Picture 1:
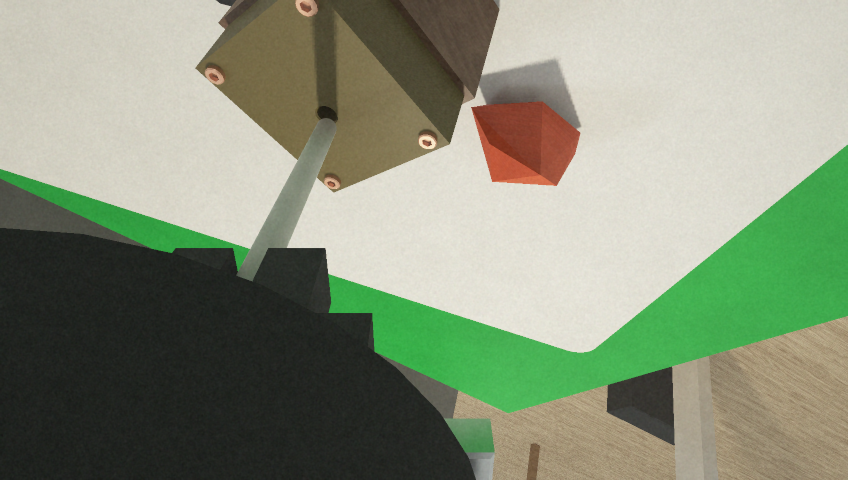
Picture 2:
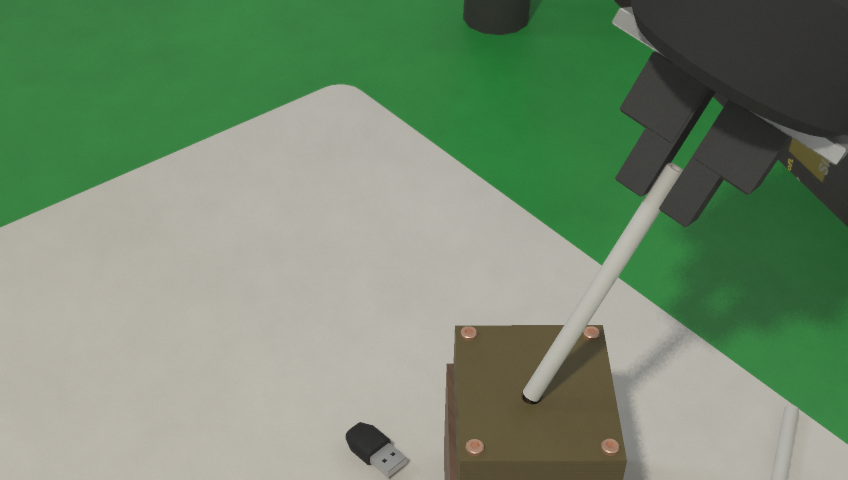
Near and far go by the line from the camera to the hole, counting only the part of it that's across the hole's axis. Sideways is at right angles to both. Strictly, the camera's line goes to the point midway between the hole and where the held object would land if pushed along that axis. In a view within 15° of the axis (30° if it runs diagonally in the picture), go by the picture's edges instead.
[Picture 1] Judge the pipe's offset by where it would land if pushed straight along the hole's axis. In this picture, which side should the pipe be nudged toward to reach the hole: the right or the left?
It should be nudged toward the left.
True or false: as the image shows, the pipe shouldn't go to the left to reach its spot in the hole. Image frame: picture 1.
False
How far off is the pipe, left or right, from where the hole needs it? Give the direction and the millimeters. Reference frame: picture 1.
2.0 mm right
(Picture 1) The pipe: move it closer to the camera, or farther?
Closer
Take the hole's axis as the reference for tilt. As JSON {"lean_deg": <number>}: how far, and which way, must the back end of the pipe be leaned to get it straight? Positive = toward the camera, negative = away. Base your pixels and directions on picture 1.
{"lean_deg": -27}
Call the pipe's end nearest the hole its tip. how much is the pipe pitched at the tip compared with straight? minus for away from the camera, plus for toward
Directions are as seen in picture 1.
-27°
